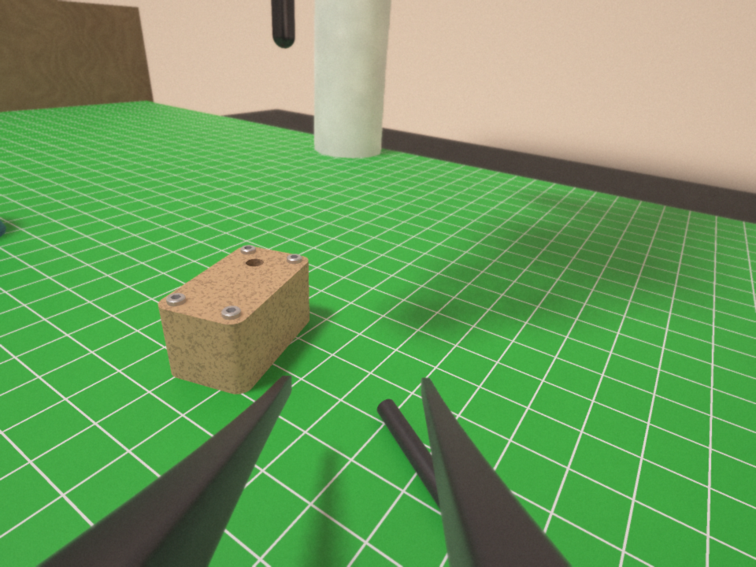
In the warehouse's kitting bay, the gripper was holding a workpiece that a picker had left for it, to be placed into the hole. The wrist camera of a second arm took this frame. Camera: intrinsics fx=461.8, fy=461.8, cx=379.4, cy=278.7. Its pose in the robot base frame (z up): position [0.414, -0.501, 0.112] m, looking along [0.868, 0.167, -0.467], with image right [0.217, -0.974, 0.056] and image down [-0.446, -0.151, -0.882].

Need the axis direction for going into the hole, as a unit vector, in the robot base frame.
[0.00, 0.00, -1.00]
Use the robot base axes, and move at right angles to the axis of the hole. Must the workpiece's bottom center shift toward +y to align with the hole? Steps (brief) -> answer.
Move to the right ≈ -13.6 mm, along [0.43, -0.90, 0.00]
Move further from the camera ≈ 24.0 mm, along [0.90, 0.43, 0.00]
y: -13.6 × -0.9 + 24.0 × 0.43 = 22.6 mm
So: Yes
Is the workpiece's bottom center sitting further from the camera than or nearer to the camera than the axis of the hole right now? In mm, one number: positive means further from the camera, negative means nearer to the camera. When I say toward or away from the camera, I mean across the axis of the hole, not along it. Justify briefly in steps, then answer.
Bottom at [284, 48], hole at [254, 262]
Gap along the axis ≈ 78.6 mm
Pushed straight in, it lands at [292, 289]
Its miss has a component of 29.0 px nearer to the camera
Scale that way ≈ 1.21 px/mm
Offset = 29.0 / 1.21 = 24.0 mm
So: -24.0
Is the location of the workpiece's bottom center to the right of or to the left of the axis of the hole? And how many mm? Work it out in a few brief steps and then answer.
Bottom at [284, 48], hole at [254, 262]
Gap along the axis ≈ 78.6 mm
Pushed straight in, it lands at [292, 289]
Its miss has a component of 36.4 px to the right
Scale that way ≈ 2.68 px/mm
Offset = 36.4 / 2.68 = 13.6 mm
So: Right, 13.6 mm
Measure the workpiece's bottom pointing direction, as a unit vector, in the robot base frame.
[-0.08, -0.03, -1.00]
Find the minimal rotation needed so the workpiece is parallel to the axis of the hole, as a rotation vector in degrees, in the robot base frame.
[2, -5, 0]
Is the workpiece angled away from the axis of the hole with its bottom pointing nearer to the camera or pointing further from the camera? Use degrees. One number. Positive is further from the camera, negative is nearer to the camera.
-5
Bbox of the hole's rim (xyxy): [245, 258, 263, 266]
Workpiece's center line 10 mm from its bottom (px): [283, 8]
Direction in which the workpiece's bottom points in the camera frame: [-0.05, 0.92, 0.39]
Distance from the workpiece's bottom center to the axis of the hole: 27.6 mm
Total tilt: 5°
